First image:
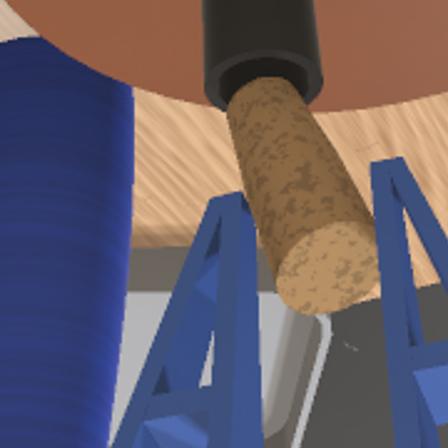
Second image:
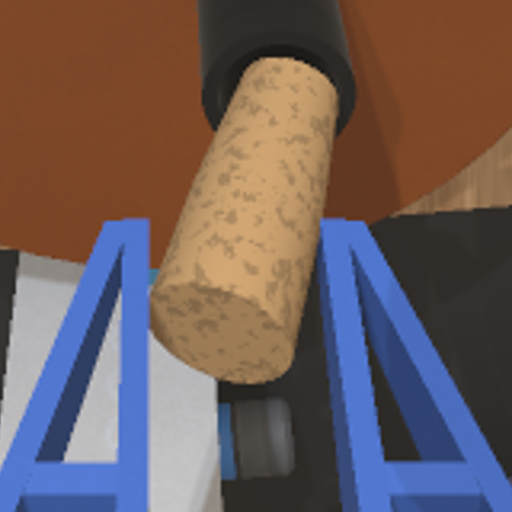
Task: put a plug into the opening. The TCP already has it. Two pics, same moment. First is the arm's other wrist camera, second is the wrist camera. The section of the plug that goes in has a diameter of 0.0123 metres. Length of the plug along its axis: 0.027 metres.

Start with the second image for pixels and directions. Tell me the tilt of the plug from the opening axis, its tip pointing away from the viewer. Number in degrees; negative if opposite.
-10
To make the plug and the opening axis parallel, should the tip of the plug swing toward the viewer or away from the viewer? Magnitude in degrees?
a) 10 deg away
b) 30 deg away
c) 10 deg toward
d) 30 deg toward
a
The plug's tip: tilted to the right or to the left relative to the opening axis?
right
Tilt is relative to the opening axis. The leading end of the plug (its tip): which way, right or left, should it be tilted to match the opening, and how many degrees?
Left, 19°
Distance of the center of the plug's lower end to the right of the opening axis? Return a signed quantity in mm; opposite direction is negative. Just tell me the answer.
+1.1
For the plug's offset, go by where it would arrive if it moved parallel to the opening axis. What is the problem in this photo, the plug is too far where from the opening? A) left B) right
B
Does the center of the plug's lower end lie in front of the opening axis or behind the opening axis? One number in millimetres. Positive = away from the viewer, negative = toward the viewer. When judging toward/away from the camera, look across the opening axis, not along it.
-1.8
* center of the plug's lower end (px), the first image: [262, 108]
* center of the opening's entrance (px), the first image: [263, 85]
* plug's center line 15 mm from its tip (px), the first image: [299, 190]
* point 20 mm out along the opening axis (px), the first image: [274, 235]
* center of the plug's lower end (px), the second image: [289, 93]
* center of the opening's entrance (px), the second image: [279, 96]
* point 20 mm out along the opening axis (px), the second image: [298, 240]
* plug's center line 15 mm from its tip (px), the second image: [252, 218]
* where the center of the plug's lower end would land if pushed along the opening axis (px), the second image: [288, 80]
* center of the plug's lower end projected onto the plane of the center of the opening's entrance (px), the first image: [261, 94]
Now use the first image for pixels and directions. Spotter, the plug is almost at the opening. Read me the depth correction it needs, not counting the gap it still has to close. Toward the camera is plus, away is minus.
+2.1 mm
